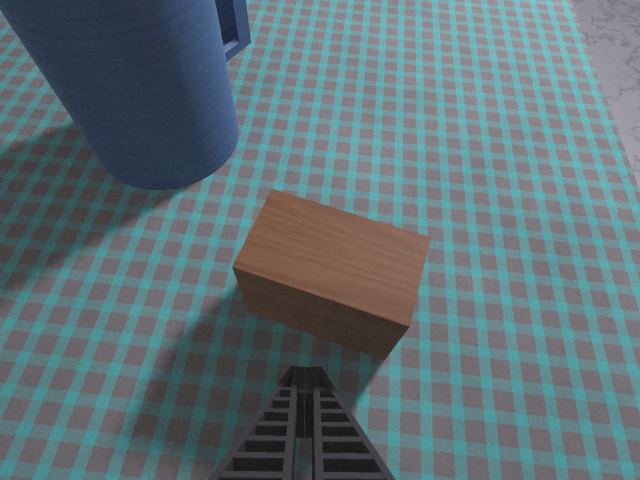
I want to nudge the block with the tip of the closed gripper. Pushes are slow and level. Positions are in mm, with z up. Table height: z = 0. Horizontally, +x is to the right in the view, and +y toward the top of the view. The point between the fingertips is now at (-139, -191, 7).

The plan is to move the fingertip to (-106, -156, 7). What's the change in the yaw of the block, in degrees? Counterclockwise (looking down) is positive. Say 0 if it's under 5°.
45

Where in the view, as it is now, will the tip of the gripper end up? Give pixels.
(389, 296)

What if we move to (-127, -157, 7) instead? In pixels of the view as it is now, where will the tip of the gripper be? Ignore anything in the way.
(336, 296)
